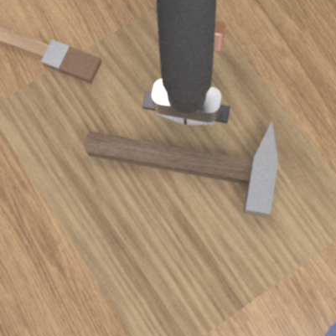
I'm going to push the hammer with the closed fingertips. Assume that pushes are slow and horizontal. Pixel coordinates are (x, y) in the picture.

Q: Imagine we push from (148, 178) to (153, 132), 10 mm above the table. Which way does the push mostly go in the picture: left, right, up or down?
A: up

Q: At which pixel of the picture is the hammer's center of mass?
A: (251, 175)

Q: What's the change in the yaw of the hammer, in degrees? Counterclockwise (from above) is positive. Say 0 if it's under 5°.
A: -22
